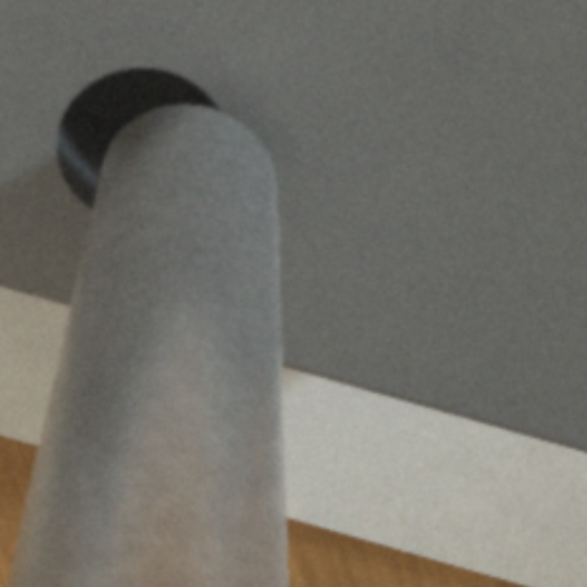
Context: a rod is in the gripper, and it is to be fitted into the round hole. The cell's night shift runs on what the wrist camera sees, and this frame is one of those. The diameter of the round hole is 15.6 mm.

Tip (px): x=188, y=184
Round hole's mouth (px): x=142, y=147
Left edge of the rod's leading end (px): x=102, y=188
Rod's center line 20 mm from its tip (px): x=176, y=302
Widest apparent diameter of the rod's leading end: 176 px
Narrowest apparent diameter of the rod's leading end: 155 px
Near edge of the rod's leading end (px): x=179, y=104
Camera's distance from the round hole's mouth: 13.4 cm
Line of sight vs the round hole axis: 25 degrees
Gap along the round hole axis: 0.24 cm
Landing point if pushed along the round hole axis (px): x=186, y=172
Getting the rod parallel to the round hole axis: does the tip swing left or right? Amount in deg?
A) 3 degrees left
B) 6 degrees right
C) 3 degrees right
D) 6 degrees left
D
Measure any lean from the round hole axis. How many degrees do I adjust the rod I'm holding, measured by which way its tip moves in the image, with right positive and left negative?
-6°
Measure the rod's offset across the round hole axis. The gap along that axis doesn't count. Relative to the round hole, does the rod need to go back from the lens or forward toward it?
Forward toward the lens, 2.8 mm.
